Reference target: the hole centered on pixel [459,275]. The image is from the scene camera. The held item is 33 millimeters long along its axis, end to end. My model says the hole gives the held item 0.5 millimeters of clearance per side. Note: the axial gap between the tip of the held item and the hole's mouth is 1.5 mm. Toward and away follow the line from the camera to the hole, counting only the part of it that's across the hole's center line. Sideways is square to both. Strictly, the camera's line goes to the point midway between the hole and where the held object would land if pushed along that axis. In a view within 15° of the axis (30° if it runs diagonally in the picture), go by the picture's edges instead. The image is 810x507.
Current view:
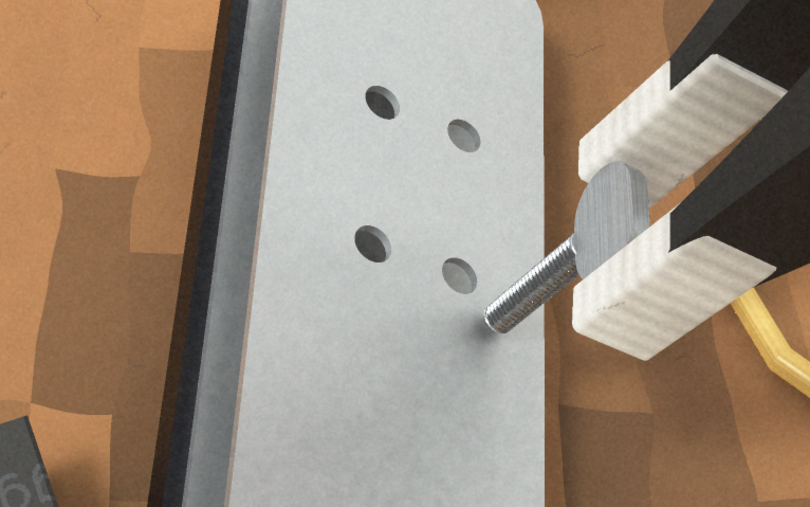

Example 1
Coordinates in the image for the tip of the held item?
(497, 319)
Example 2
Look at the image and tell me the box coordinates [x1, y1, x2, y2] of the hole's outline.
[442, 257, 477, 294]
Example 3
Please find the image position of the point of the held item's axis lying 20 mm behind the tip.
(579, 251)
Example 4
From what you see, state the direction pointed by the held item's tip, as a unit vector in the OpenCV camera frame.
[-0.52, 0.46, 0.72]
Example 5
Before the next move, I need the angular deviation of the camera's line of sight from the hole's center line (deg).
45
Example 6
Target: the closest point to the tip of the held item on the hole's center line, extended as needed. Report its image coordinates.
(465, 271)
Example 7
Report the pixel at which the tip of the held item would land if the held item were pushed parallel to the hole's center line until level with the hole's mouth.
(491, 324)
